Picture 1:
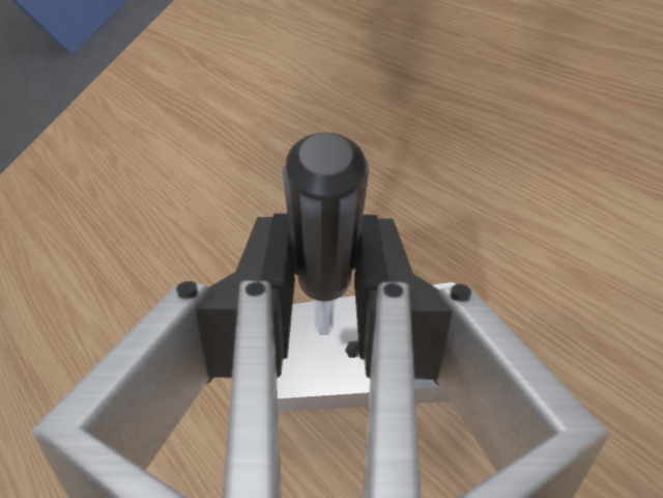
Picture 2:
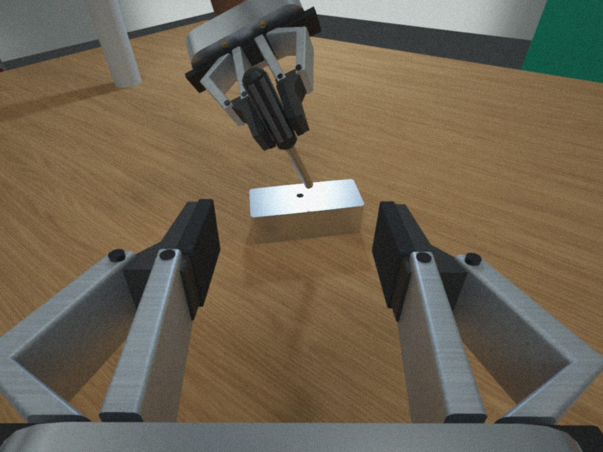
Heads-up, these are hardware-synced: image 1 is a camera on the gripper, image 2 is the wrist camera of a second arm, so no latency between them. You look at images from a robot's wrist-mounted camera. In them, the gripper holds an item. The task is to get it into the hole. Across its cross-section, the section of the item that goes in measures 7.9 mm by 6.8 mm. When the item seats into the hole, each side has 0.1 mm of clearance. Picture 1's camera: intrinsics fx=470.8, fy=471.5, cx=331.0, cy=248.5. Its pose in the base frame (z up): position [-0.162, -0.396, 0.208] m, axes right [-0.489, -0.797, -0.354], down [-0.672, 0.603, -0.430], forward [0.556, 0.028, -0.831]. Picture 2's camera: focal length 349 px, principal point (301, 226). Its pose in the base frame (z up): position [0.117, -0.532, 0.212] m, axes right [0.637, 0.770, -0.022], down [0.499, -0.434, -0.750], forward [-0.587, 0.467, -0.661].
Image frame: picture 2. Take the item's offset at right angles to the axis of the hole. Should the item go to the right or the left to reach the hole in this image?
The left

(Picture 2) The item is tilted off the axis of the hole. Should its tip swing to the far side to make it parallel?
no

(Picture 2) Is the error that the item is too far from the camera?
No

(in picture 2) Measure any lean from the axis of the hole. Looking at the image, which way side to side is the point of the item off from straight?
Right

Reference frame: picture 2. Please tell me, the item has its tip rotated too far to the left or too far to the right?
Too far to the right.
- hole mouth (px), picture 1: (353, 349)
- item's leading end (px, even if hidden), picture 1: (324, 327)
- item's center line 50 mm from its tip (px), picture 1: (324, 274)
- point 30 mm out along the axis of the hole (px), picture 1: (327, 328)
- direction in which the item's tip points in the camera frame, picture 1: [-0.02, 0.48, 0.88]
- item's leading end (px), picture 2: (309, 186)
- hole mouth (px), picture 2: (300, 195)
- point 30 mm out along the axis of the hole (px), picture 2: (299, 167)
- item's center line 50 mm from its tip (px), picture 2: (286, 140)
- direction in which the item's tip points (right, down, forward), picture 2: [0.38, 0.64, 0.66]
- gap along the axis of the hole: 13.4 mm
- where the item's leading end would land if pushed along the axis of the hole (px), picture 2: (310, 198)
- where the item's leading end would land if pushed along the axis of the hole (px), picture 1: (335, 336)
